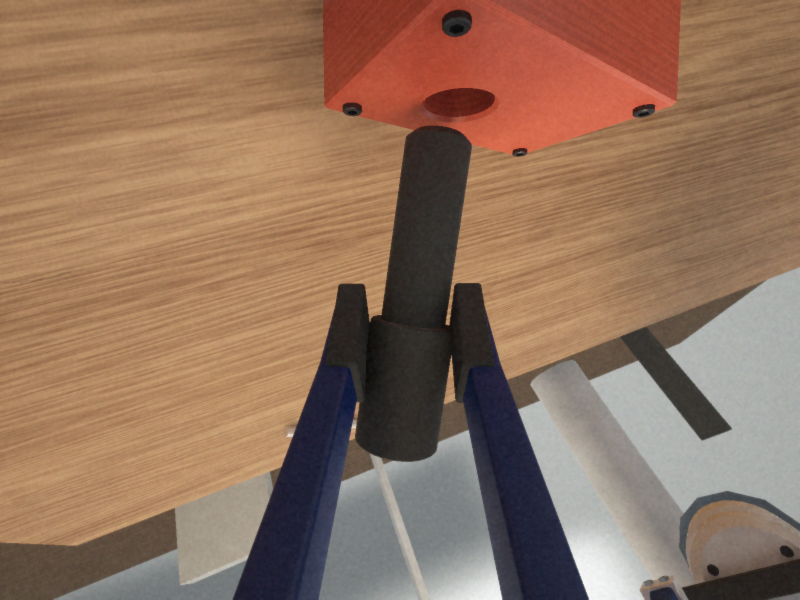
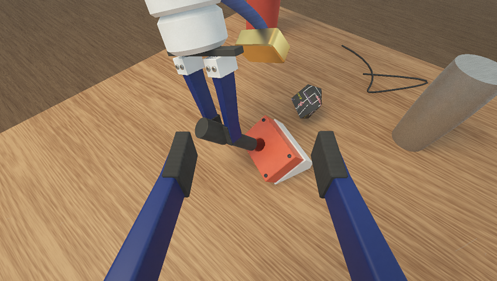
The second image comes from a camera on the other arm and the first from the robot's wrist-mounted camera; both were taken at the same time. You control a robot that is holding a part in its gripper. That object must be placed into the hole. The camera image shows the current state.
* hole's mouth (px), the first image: [458, 106]
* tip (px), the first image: [439, 135]
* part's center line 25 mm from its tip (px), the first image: [426, 228]
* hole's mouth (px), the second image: [258, 144]
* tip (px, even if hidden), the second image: [252, 144]
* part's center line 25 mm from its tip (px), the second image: [240, 140]
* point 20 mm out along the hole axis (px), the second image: [250, 141]
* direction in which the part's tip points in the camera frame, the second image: [0.67, 0.23, 0.71]
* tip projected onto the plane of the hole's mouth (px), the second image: [255, 145]
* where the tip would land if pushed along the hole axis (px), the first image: [439, 111]

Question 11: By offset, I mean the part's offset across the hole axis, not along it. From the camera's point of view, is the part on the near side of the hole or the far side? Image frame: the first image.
The far side.
